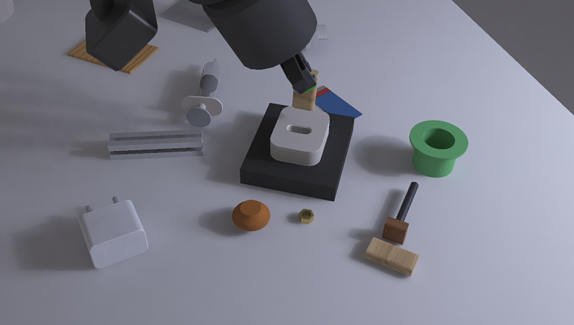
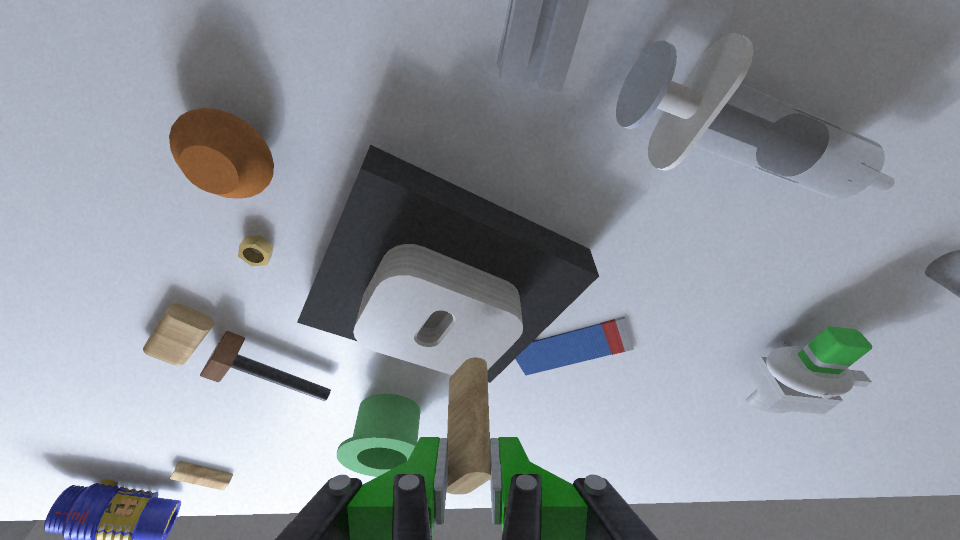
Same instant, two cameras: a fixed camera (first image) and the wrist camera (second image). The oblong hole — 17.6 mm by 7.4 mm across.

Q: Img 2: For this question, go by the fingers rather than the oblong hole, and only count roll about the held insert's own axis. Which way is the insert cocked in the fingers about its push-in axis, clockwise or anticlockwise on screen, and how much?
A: clockwise, 28°
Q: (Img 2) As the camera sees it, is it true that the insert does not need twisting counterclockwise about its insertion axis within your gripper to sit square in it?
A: No
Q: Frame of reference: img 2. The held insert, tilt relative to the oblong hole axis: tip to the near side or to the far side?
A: Near side
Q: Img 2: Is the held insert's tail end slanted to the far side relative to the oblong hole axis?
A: Yes
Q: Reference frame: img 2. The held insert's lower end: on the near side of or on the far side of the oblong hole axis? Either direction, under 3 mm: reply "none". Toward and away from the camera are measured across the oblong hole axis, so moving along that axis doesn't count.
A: Far side
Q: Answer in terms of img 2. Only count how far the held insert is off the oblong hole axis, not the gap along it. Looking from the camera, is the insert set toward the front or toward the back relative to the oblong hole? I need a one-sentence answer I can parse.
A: It is set toward the back.
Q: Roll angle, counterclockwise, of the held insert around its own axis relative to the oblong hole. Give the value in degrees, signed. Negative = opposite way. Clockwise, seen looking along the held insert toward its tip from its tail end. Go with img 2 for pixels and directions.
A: +1
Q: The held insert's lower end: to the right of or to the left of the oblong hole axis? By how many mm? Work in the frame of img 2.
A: 11.1 mm right
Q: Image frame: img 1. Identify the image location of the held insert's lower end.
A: [303, 106]
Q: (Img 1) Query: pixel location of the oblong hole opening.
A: [299, 129]
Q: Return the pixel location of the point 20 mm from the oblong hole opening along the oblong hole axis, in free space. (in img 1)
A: [299, 108]
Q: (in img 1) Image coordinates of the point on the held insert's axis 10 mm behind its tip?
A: [304, 96]
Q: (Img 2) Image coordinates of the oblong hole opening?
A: [434, 329]
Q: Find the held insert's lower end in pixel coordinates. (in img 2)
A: [467, 372]
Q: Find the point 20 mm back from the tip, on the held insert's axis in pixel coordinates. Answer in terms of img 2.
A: [467, 435]
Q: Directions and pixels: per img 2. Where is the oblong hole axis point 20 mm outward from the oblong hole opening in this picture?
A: [429, 383]
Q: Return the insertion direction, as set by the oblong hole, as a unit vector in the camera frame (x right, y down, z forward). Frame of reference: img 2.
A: [-0.01, -0.66, 0.75]
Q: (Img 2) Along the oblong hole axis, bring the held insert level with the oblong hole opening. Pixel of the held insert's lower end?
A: [467, 340]
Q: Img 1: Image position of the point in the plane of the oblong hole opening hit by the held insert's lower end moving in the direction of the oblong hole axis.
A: [302, 119]
